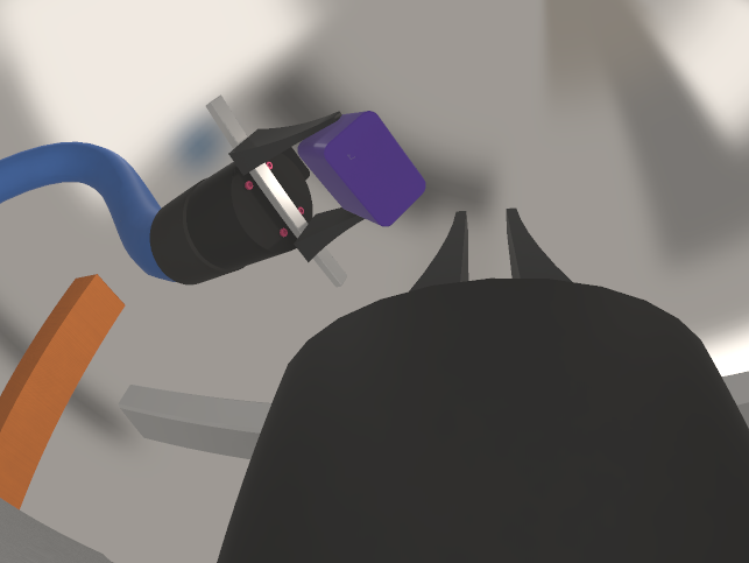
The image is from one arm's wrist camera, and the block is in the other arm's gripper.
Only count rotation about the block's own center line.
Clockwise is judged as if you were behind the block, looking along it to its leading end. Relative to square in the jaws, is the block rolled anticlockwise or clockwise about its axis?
clockwise
